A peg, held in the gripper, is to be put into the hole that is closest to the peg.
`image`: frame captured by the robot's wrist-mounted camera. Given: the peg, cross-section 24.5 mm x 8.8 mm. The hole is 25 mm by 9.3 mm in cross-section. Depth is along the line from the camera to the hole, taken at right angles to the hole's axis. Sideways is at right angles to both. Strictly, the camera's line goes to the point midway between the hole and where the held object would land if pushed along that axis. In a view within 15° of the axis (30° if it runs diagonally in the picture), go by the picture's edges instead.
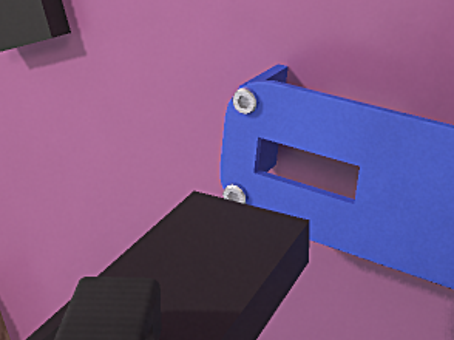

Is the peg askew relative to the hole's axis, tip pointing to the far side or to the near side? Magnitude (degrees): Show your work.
Tip at (249, 225)
20 mm back along its center line: (197, 283)
If it were straight, that would be at (197, 277)
The difference has a component of 5.0 px to the far side
At about 4.65 px/mm, that's 5.0 / 4.65 = 1.1 mm
Its back end leans asin(1.1 / 20) = 3° that way, so its tip points to the near side
Final answer: near side, 3 degrees

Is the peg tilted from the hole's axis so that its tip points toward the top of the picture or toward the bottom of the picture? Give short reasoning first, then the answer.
Tip at (249, 225)
20 mm back along its center line: (197, 283)
If it were straight, that would be at (197, 277)
The difference has a component of 4.6 px toward the bottom of the picture
At about 6.16 px/mm, that's 4.6 / 6.16 = 0.7 mm
Its back end leans asin(0.7 / 20) = 2° that way, so its tip points toward the top of the picture
Final answer: up

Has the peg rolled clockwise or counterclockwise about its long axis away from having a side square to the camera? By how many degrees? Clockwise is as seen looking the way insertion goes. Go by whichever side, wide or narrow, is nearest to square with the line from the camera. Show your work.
Across its tip, its midline runs from (194, 210) to (309, 241)
Square to the camera, that would run from (203, 180) to (297, 271)
So it's rolled about 35° counterclockwise
Final answer: counterclockwise, 35 degrees

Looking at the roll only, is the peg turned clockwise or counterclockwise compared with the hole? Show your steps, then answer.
Across its tip, its midline runs from (194, 210) to (309, 241)
Matched to the hole, that would run from (194, 206) to (309, 245)
So it's rolled about 4° counterclockwise
Final answer: counterclockwise
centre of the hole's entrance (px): (304, 169)
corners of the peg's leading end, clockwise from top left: (193, 190), (310, 220), (308, 262), (194, 230)
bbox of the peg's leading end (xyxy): [193, 190, 310, 262]
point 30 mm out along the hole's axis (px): (248, 226)
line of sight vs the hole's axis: 30 degrees
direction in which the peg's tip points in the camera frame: [0.44, -0.23, 0.87]
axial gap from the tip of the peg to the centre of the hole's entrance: 29.5 mm
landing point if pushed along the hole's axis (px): (304, 170)
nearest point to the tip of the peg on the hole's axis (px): (249, 225)
